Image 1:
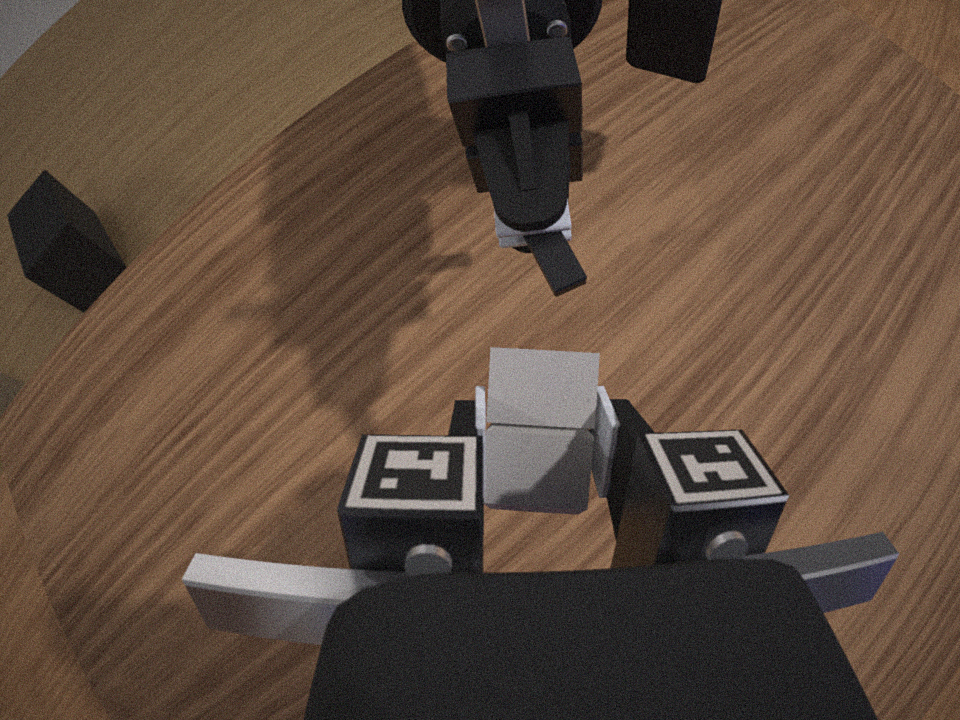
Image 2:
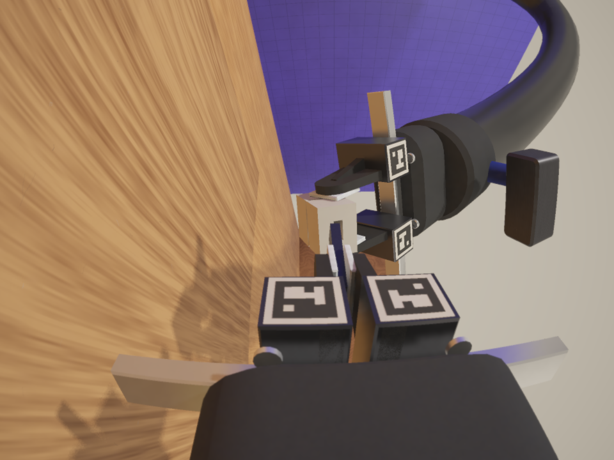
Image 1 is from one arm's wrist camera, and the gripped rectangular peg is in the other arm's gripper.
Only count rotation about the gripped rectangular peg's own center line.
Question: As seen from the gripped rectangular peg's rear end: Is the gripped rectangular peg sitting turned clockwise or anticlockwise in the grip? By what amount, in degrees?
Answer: 0°
